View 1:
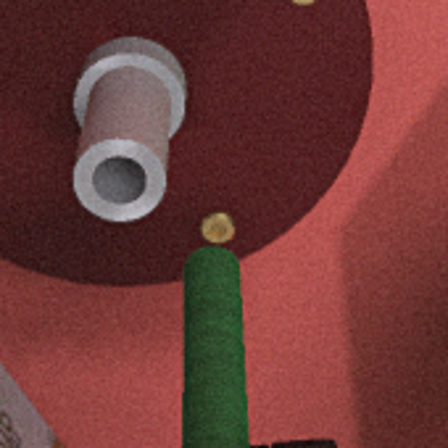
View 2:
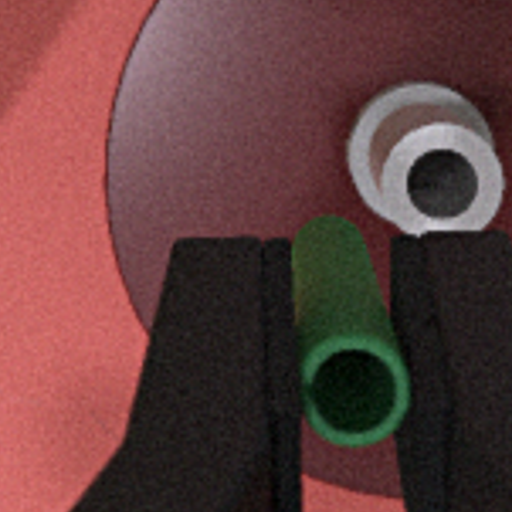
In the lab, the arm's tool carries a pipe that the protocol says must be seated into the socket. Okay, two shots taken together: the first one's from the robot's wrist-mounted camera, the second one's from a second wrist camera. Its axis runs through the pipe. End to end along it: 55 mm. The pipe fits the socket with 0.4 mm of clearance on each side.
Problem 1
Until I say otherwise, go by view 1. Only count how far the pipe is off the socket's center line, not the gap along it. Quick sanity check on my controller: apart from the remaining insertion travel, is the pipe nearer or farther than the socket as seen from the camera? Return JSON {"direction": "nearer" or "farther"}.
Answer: {"direction": "nearer"}
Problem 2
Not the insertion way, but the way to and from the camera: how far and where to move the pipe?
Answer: 4.0 mm farther from the camera
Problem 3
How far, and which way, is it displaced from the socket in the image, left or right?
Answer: 12.0 mm right
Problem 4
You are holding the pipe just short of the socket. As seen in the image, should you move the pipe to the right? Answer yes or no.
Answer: No
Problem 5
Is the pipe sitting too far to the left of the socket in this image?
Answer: No
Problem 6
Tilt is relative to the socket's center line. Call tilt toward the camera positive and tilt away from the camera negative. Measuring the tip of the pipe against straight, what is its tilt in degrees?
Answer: +2°
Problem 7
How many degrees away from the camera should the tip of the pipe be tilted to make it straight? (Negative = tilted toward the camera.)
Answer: 2°
